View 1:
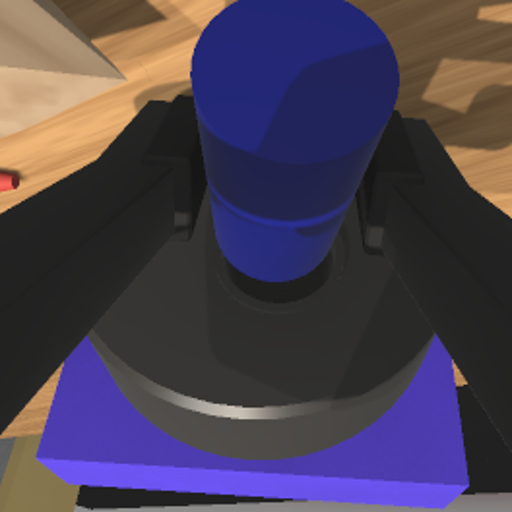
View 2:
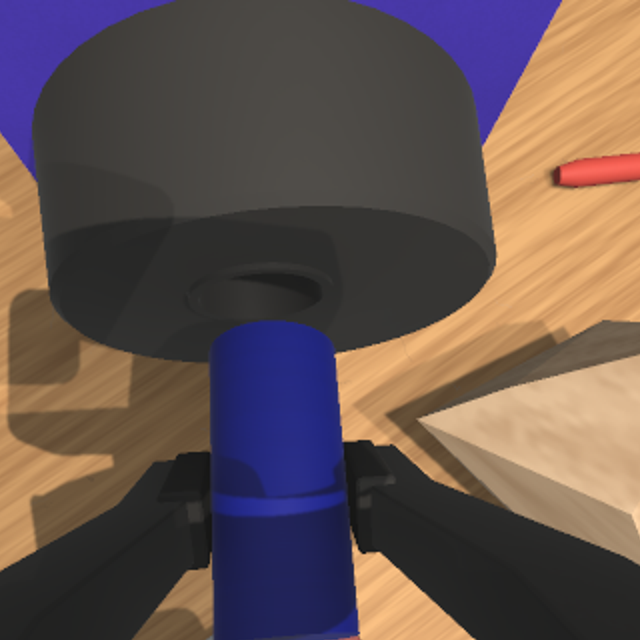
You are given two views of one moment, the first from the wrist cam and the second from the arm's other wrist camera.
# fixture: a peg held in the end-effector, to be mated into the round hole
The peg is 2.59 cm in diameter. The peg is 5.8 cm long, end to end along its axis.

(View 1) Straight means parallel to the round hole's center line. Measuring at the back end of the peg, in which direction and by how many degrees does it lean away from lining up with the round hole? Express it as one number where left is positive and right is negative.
-3°

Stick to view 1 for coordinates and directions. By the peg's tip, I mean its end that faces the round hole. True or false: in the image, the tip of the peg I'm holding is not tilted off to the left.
False

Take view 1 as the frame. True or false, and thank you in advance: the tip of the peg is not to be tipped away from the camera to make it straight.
True
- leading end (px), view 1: [275, 222]
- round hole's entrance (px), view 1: [279, 251]
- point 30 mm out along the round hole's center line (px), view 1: [278, 168]
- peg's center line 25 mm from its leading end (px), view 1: [281, 175]
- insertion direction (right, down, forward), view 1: [0.01, 0.64, 0.77]
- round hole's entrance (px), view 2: [262, 298]
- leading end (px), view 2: [273, 355]
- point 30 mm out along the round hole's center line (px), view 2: [279, 439]
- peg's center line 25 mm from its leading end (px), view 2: [278, 468]
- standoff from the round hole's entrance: 12.5 mm
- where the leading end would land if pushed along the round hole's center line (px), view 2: [265, 297]
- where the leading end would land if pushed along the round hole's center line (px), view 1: [275, 252]

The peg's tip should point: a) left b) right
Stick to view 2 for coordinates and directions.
a
